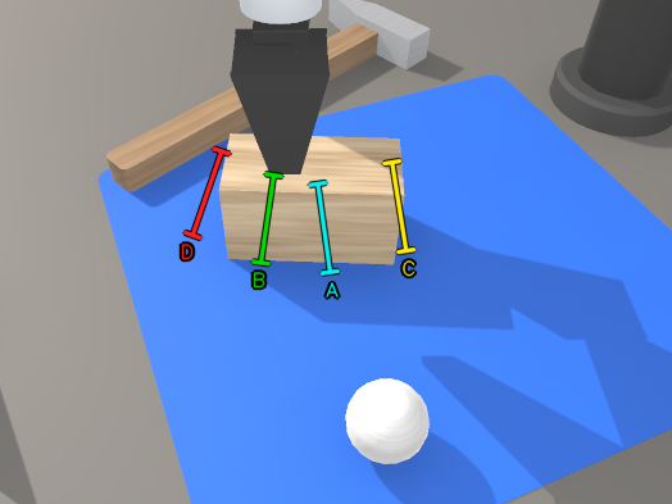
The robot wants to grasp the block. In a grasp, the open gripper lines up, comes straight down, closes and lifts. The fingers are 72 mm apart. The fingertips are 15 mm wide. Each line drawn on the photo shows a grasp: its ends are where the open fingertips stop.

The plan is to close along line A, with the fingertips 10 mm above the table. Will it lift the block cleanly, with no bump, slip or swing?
Yes.
